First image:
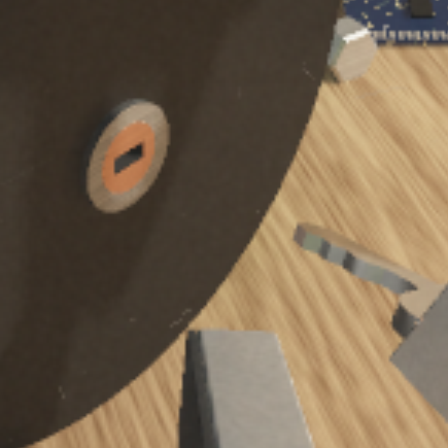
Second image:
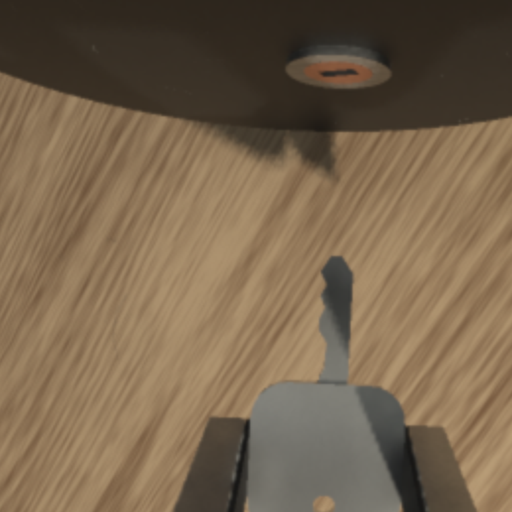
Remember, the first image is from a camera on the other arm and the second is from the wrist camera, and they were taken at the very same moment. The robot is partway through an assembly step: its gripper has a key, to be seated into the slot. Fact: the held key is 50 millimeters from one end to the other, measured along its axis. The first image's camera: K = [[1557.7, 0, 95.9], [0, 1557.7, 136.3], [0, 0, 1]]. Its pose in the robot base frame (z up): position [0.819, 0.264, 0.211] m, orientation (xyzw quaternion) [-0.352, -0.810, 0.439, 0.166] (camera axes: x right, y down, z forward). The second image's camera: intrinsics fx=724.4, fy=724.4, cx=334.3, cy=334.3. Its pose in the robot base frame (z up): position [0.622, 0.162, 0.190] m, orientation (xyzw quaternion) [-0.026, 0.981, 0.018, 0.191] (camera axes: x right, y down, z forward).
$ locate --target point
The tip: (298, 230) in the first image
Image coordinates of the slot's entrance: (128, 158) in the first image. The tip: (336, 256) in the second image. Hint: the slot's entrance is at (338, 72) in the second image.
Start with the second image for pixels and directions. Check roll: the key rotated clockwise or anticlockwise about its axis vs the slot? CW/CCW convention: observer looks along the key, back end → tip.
Clockwise
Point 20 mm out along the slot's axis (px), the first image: (224, 207)
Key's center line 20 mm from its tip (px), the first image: (411, 288)
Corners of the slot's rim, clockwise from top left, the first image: (113, 159), (143, 140), (143, 156), (114, 175)
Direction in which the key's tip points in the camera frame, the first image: [-0.71, -0.37, 0.60]
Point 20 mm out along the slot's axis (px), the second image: (333, 185)
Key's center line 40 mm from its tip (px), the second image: (324, 477)
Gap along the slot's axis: 32.8 mm
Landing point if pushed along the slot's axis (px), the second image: (344, 70)
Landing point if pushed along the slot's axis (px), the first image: (135, 147)
